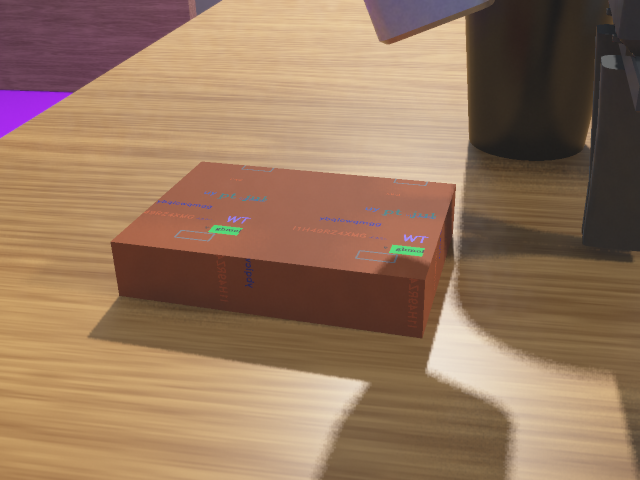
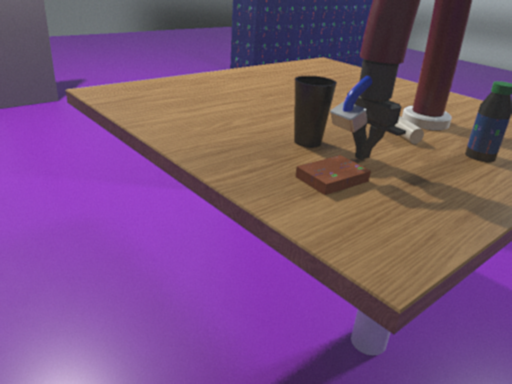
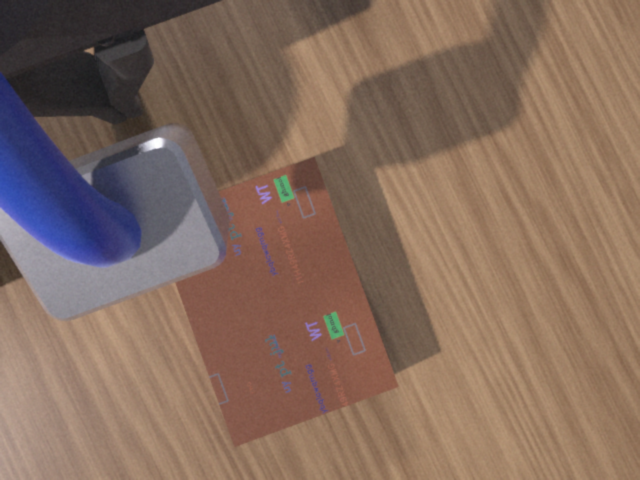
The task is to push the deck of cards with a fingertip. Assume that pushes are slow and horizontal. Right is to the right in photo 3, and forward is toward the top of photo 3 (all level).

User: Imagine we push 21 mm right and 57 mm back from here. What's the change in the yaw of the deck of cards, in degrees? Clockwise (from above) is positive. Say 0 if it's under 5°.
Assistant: -12
